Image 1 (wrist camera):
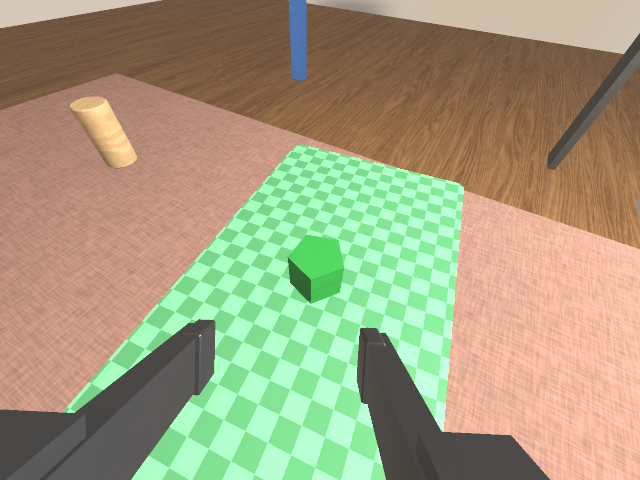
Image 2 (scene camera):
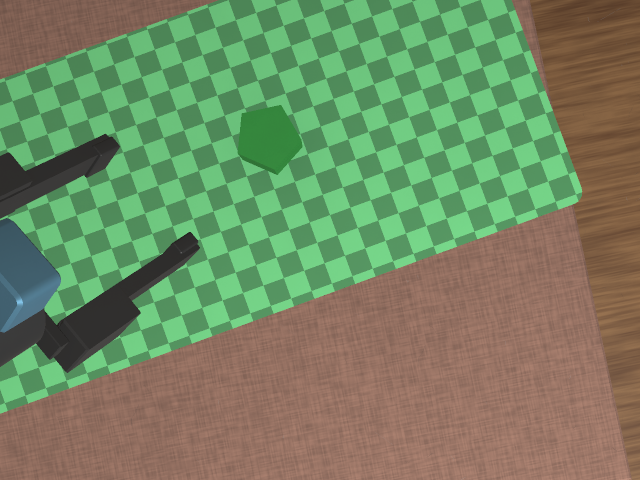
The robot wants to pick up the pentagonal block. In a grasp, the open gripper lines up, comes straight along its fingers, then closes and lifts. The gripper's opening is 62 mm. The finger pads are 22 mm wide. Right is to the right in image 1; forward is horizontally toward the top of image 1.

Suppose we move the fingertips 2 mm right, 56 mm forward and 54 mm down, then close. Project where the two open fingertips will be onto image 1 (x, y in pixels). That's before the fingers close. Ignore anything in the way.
[256, 293] and [343, 298]

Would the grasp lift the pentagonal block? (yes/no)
no

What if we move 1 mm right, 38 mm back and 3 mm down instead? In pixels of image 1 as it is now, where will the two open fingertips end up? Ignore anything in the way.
[193, 457] and [369, 466]

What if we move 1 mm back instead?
[214, 349] and [358, 356]
